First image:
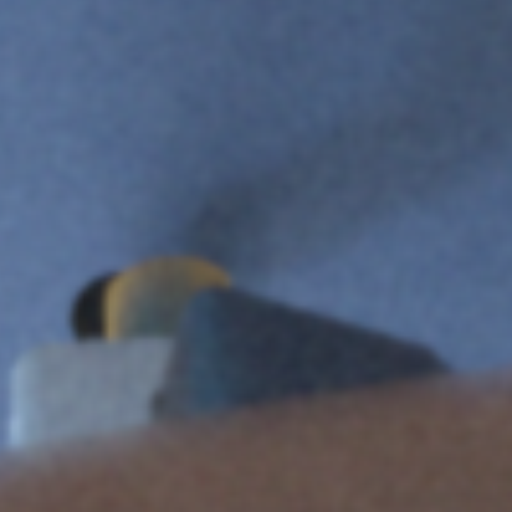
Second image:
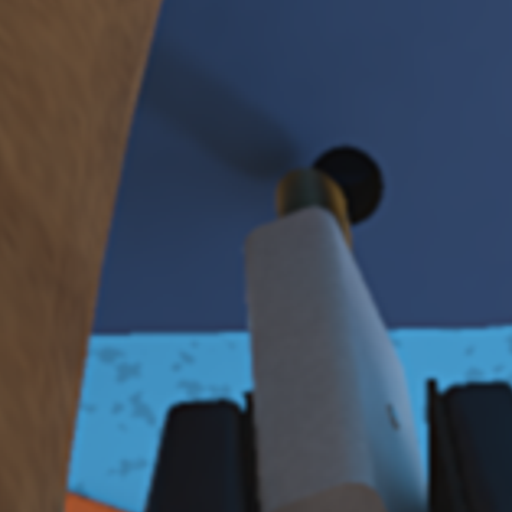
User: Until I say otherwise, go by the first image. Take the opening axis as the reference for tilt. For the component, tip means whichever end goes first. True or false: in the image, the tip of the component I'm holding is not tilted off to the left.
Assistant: False
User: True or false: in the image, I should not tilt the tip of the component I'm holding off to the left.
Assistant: True
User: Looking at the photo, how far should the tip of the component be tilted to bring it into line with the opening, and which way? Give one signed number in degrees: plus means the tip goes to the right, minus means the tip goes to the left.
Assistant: 7°
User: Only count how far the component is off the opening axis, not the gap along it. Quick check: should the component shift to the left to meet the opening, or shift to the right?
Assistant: It should shift to the left.
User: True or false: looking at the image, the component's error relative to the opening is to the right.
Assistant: True
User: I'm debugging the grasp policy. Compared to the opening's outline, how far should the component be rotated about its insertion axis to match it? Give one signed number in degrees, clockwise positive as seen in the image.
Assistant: 20°
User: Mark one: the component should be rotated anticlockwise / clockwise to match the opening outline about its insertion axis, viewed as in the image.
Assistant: clockwise
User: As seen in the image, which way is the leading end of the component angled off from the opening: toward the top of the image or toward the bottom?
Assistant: top
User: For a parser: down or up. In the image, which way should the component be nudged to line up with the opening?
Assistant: down
